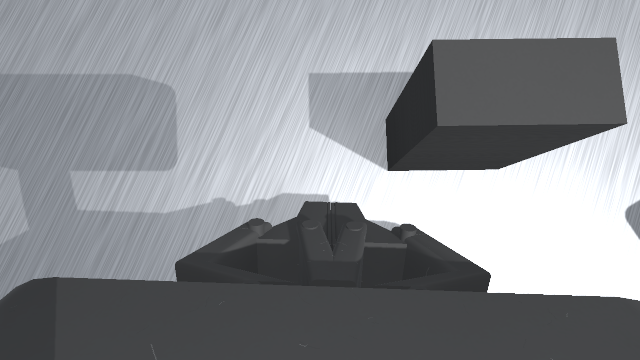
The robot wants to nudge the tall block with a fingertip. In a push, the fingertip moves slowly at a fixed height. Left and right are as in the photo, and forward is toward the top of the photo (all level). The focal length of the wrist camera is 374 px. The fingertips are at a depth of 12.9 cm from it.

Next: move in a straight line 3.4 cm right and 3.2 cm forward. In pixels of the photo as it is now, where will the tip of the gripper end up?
(425, 138)

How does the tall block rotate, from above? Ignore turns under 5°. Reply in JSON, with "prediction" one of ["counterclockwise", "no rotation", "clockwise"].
{"prediction": "clockwise"}

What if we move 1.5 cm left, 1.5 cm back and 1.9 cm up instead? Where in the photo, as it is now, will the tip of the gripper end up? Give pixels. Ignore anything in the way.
(281, 279)
